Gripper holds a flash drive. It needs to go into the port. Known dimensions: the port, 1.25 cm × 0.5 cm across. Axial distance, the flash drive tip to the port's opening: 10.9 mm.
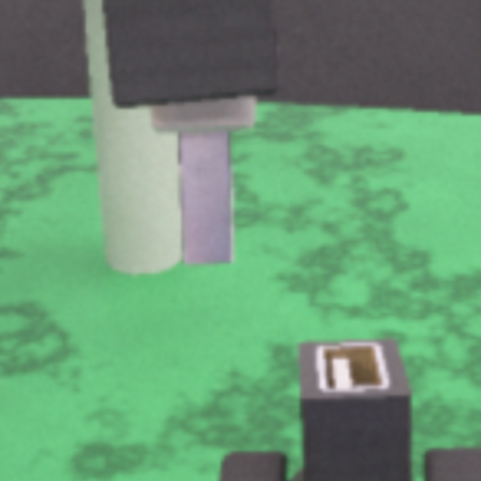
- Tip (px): [209, 251]
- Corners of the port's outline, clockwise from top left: [322, 347], [374, 345], [383, 387], [326, 389]
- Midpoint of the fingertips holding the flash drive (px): [201, 87]
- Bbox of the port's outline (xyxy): [322, 345, 383, 389]
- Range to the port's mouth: 11.2 cm
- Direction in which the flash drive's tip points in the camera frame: [0.00, 0.93, 0.38]
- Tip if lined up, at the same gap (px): [348, 252]
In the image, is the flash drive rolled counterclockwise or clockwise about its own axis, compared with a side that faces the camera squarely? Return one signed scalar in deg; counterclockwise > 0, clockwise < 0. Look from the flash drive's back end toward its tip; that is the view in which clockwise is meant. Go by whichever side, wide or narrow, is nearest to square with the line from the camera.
-1.5
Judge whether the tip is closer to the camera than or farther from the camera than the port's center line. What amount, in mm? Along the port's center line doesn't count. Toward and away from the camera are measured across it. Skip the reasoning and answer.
Farther, 3.3 mm
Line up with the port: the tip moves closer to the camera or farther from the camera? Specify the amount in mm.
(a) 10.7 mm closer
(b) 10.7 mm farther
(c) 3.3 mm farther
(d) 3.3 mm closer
d
